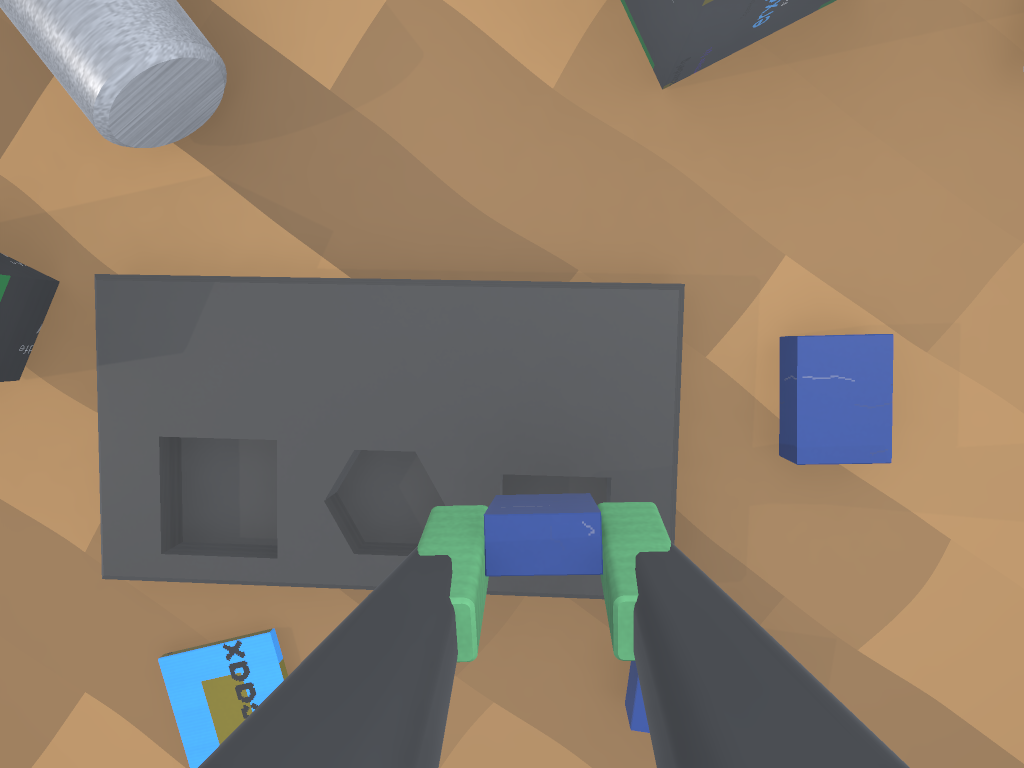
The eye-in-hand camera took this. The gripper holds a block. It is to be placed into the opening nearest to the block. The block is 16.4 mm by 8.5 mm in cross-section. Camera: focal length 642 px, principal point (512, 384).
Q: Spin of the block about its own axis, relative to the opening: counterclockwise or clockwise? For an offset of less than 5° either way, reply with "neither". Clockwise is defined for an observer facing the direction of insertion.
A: neither
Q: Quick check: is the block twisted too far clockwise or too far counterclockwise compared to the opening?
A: counterclockwise
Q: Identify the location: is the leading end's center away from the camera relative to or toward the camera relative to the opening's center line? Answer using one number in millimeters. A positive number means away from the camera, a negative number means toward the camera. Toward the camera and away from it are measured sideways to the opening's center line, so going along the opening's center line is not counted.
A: +0.5
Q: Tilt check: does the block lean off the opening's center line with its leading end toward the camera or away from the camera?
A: Away
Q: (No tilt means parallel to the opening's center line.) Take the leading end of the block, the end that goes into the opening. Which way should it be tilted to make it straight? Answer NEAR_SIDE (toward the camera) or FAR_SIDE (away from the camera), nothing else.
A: NEAR_SIDE
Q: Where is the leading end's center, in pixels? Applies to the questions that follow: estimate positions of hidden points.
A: (543, 518)
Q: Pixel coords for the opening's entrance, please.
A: (554, 509)
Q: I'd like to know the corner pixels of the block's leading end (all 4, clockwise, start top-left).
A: (496, 495), (589, 493), (591, 542), (497, 544)
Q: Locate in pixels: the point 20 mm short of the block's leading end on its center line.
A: (543, 540)
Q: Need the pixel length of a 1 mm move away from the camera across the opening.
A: 5.5
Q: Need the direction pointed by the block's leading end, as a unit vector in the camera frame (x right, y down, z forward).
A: [0.05, 0.05, 1.00]
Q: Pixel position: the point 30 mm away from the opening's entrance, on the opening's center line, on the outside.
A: (558, 567)
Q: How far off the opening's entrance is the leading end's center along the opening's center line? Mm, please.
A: Unclear when looking along the axis: probably 0 to 7 mm. A side view would help.
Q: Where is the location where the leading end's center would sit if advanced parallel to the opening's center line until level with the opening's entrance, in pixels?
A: (543, 512)
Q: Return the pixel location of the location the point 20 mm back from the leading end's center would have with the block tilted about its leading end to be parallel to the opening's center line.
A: (543, 557)
